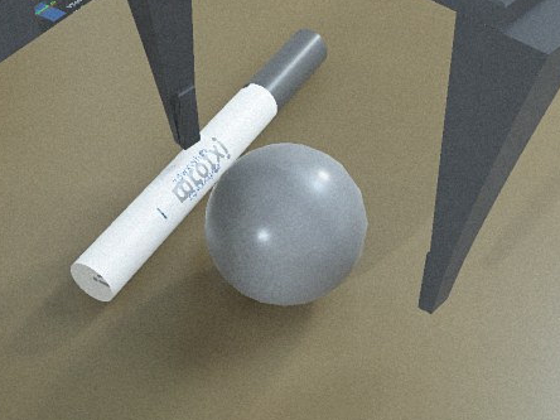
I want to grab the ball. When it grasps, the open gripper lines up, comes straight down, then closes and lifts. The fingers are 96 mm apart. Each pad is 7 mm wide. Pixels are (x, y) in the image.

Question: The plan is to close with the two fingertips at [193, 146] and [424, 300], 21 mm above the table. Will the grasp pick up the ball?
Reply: Yes
